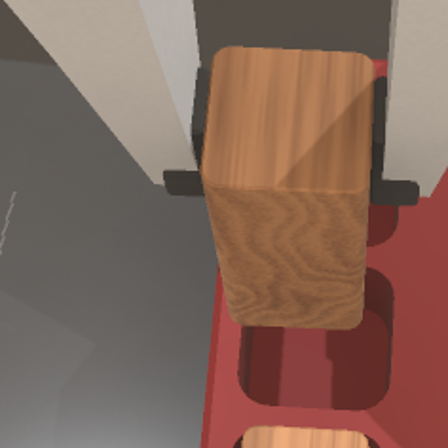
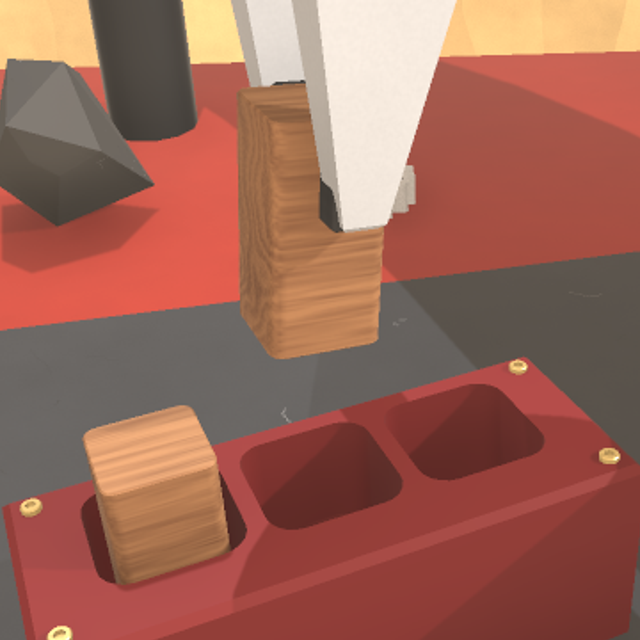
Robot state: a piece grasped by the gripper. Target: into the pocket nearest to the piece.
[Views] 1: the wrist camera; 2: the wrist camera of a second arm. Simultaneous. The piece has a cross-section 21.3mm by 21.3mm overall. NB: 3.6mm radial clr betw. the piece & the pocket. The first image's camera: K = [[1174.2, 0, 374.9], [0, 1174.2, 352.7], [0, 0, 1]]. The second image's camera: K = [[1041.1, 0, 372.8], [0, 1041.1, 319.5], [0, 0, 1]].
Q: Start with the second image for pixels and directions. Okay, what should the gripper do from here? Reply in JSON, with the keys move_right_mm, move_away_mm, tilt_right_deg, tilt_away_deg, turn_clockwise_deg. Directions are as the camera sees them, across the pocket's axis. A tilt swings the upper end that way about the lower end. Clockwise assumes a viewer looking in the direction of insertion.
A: {"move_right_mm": -0.1, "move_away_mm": -2.7, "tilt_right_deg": -5, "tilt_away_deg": -2, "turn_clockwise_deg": 1}
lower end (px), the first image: (298, 267)
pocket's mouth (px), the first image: (316, 334)
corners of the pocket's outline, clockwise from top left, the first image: (247, 259), (395, 268), (388, 412), (234, 403)
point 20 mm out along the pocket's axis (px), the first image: (315, 300)
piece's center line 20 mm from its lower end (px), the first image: (294, 207)
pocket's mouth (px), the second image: (319, 472)
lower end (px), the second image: (307, 325)
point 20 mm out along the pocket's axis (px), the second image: (312, 391)
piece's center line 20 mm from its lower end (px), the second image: (309, 228)
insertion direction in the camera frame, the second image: [0.04, 0.86, 0.51]
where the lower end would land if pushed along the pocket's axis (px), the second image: (319, 463)
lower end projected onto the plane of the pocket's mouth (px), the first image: (303, 329)
